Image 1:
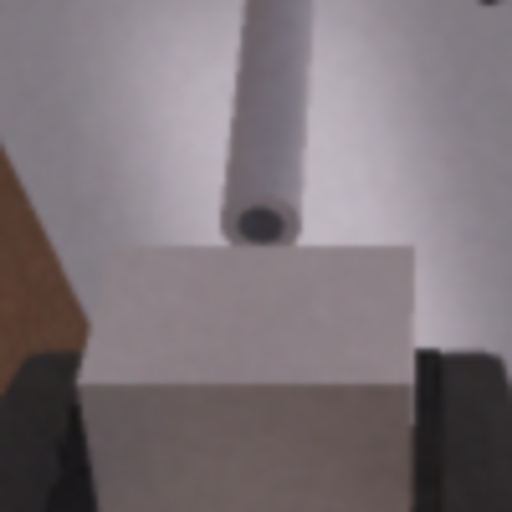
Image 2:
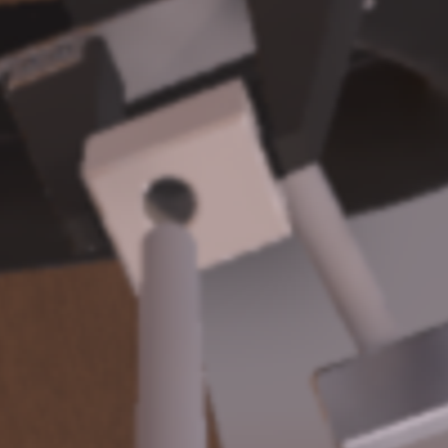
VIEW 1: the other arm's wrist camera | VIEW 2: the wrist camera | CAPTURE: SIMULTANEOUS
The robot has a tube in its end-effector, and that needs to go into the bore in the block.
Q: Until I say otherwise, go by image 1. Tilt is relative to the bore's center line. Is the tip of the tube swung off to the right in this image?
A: Yes.
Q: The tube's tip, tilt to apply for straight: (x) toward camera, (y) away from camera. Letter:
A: x
